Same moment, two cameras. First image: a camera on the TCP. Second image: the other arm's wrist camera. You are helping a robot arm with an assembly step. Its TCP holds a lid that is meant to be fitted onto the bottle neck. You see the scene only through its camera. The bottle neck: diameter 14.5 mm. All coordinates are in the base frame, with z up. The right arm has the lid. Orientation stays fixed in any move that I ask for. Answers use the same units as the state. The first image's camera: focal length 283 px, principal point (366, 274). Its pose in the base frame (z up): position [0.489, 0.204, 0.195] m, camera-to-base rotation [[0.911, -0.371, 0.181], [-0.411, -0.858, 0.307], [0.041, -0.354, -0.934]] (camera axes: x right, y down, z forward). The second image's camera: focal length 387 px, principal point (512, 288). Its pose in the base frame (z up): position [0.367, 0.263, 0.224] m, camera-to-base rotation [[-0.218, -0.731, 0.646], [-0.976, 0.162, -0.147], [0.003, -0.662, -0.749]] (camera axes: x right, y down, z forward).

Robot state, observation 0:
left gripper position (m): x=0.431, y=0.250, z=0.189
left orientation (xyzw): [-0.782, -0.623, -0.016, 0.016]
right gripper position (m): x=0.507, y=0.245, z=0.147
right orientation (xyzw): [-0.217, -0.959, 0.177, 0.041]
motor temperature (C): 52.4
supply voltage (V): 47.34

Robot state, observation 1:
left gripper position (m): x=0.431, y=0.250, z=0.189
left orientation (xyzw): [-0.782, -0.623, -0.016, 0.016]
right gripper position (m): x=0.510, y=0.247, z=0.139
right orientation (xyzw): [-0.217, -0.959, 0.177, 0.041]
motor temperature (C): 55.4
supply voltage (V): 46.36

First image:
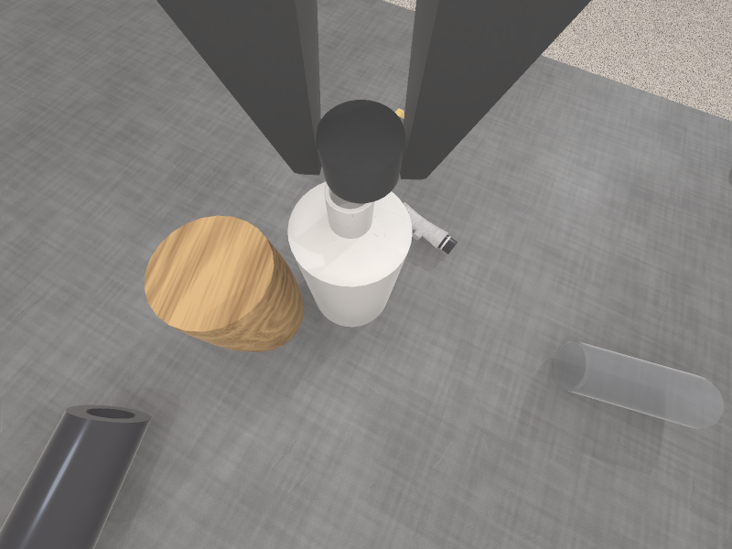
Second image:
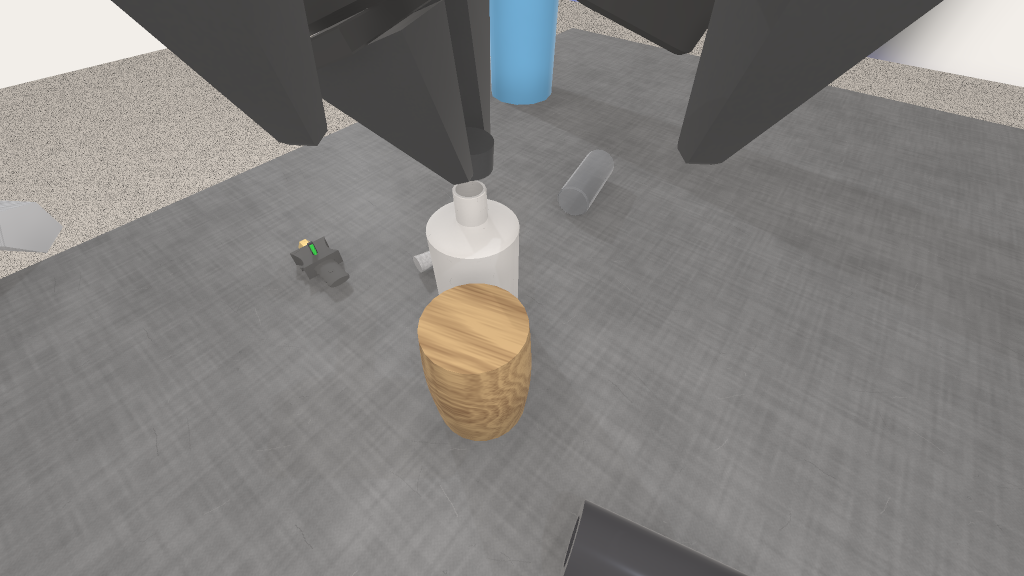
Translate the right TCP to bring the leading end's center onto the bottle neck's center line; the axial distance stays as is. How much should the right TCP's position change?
x=-0.003, y=0.001, z=0.000
